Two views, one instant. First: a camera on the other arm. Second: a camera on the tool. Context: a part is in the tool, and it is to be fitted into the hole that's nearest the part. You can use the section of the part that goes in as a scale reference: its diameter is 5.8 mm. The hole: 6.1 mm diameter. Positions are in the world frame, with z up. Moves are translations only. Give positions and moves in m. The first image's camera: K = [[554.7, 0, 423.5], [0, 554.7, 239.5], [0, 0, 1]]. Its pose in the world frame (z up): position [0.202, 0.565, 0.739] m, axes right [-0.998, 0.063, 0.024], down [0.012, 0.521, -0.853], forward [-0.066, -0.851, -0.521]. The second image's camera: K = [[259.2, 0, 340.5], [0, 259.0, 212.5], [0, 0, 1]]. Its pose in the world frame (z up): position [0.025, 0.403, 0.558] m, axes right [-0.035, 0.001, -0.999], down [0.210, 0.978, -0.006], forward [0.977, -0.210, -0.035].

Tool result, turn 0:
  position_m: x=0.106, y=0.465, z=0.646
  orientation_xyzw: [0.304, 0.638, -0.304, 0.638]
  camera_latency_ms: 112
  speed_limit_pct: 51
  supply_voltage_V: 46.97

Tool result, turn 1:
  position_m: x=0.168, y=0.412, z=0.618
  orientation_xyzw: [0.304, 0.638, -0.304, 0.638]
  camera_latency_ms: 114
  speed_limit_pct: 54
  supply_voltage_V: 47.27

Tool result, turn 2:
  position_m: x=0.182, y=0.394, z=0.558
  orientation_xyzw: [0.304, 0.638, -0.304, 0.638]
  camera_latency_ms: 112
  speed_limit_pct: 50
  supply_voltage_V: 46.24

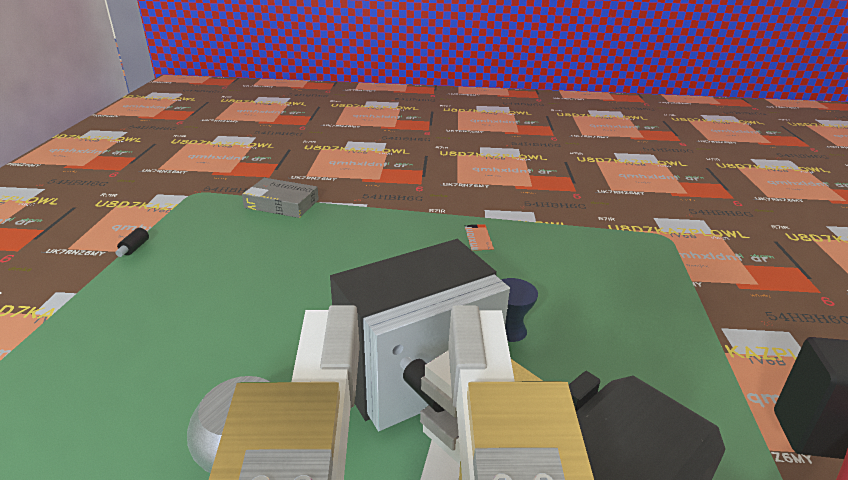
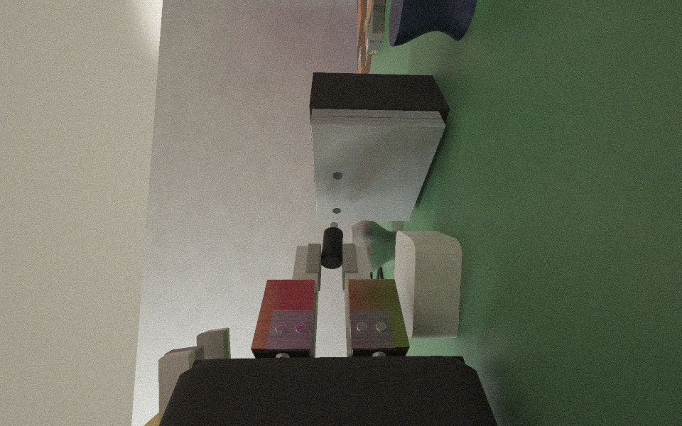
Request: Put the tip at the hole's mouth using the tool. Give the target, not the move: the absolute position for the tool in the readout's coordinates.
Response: x=0.185, y=0.384, z=0.556

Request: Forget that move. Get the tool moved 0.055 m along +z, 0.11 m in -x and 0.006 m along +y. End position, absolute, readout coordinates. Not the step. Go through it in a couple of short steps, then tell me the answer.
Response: Now at x=0.182, y=0.394, z=0.558
Move by x=-0.110, y=0.006, z=0.055
x: 0.182 - 0.110 = 0.072
y: 0.394 + 0.006 = 0.400
z: 0.558 + 0.055 = 0.613
Answer: x=0.072, y=0.400, z=0.613

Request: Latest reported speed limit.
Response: 50%
